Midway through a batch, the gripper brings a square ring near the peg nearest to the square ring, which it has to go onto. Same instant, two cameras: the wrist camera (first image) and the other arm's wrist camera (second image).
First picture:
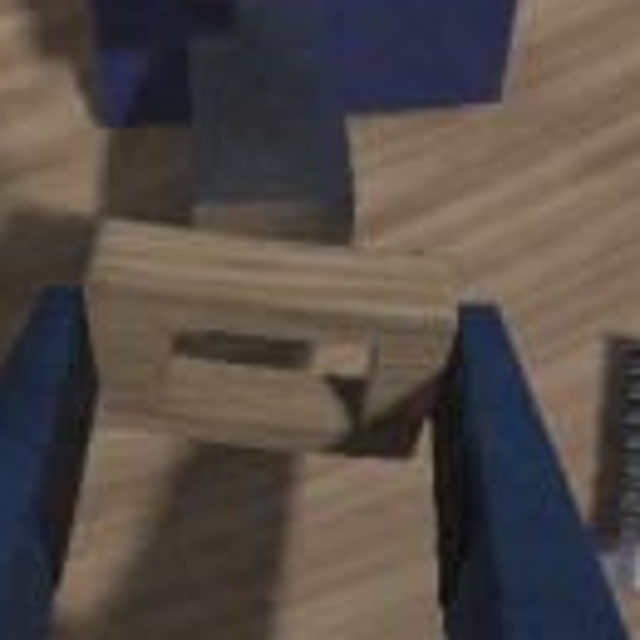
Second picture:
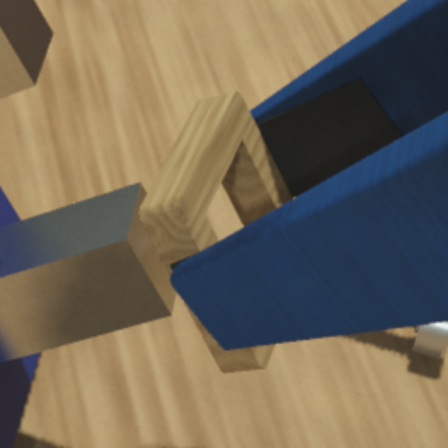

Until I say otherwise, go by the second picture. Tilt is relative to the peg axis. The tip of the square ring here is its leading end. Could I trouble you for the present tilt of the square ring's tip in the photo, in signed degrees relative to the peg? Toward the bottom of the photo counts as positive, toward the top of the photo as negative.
-6°
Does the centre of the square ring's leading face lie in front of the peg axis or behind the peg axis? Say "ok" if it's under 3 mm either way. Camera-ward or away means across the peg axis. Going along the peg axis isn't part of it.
ok
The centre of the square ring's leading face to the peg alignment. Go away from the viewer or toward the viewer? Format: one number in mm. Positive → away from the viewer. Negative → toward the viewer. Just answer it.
+1
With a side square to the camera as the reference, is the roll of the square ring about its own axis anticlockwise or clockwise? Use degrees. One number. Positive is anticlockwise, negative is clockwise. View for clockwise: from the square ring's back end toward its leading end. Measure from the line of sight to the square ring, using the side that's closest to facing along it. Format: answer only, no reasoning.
+33
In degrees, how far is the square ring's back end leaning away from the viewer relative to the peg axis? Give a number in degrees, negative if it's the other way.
-8
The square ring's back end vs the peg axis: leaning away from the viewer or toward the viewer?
Toward
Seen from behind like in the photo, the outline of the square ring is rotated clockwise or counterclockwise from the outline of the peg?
clockwise
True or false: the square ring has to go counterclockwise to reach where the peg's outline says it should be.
True.
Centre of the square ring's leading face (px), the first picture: [272, 323]
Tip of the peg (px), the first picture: [274, 246]
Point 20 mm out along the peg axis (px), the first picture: [285, 401]
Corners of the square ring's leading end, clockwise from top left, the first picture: [98, 214], [462, 253], [415, 405], [118, 371]
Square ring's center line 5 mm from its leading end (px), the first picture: [265, 363]
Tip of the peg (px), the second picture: [156, 247]
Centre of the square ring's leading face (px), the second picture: [210, 233]
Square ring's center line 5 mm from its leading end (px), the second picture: [237, 229]
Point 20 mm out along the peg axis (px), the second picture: [264, 215]
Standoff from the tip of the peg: 10 mm
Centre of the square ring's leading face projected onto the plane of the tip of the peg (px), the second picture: [155, 250]
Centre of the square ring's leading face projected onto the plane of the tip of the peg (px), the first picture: [266, 246]
